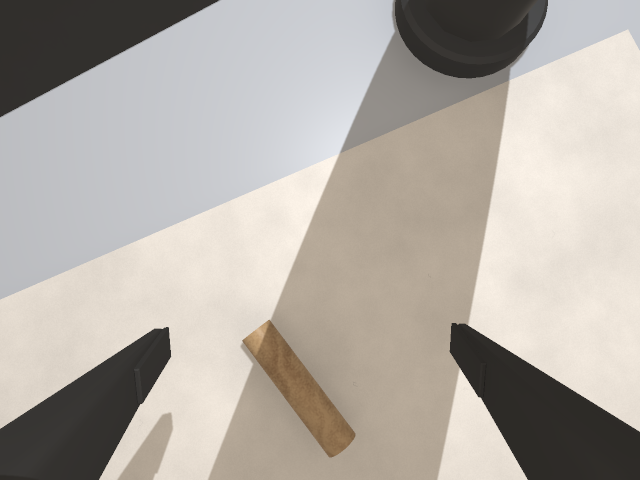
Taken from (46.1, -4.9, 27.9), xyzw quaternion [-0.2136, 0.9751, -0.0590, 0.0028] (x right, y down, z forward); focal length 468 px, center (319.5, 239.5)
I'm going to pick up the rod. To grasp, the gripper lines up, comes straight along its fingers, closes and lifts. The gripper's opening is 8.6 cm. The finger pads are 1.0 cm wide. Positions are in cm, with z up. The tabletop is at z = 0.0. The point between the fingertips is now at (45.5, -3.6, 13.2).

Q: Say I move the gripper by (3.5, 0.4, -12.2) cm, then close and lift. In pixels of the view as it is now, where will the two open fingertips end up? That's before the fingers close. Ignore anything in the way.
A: (174, 300) and (326, 298)

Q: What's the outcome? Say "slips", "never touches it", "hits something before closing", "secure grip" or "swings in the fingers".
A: never touches it
